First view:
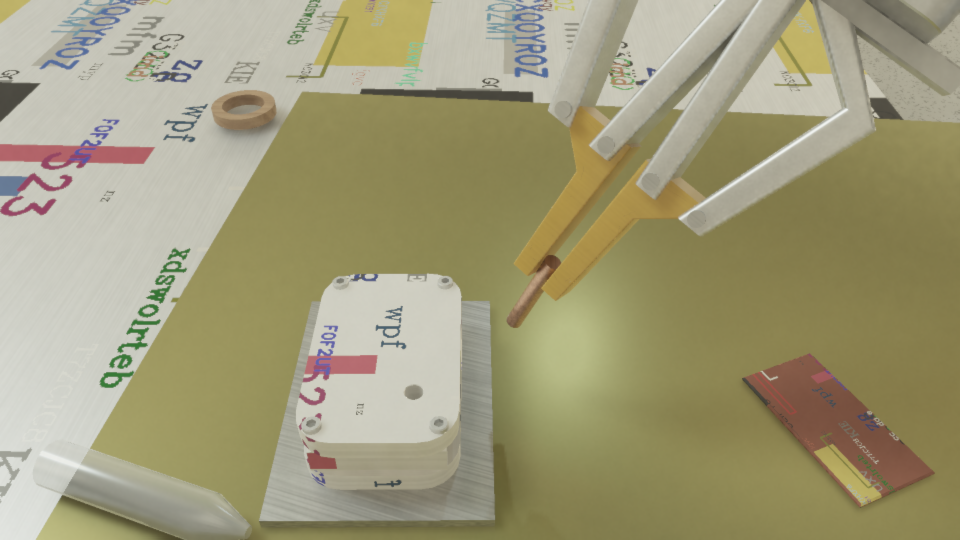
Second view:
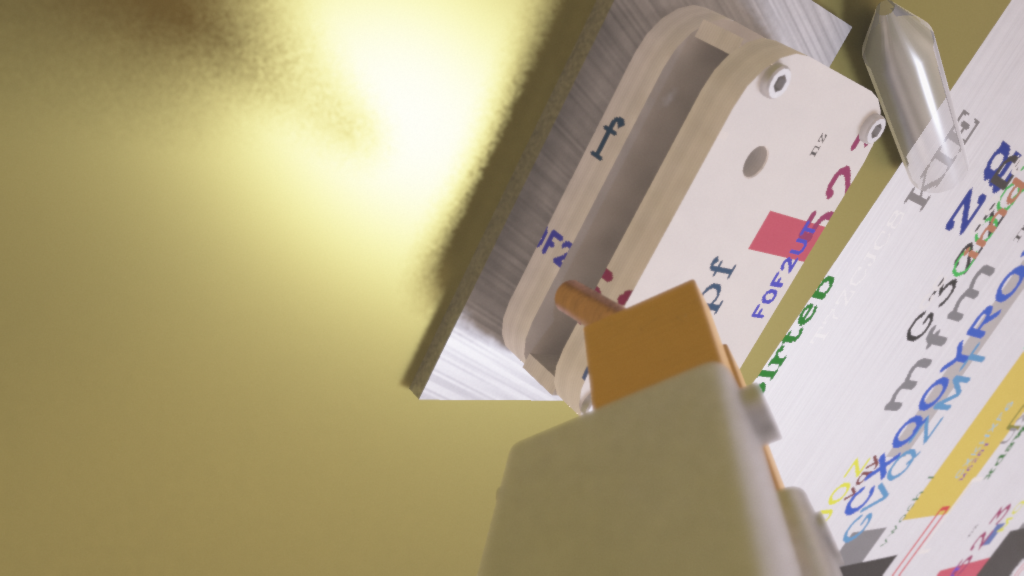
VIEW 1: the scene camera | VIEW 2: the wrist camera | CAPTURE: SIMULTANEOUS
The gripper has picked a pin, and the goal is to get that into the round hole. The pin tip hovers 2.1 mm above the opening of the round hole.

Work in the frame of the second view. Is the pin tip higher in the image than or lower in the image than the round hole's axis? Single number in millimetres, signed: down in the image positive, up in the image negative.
33.0

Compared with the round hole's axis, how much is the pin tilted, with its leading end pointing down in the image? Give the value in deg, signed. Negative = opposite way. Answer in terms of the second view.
8

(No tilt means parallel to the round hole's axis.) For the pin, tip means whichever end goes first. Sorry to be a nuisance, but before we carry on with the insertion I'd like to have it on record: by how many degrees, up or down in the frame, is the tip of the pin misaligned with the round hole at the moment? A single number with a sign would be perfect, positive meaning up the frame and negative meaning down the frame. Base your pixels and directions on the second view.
-8°

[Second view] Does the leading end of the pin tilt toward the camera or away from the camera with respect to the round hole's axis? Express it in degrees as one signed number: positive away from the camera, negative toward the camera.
21

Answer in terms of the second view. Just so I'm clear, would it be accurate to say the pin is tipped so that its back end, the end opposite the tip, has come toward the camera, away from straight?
Yes

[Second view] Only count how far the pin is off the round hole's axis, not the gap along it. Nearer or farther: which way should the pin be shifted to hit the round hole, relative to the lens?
Farther

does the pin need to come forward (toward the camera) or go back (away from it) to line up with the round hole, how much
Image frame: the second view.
back, 23.8 mm
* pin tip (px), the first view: [513, 321]
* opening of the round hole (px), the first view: [413, 391]
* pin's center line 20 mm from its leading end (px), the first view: [537, 286]
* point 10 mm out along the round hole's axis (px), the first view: [412, 368]
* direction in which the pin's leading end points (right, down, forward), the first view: [-0.31, 0.58, 0.76]
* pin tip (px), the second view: [570, 296]
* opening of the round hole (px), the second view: [755, 162]
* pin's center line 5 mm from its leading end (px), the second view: [586, 306]
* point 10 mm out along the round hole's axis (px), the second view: [803, 190]
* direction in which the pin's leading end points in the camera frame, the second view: [-0.43, -0.28, 0.86]
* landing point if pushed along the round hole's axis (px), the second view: [561, 289]
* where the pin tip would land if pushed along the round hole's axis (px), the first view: [513, 326]
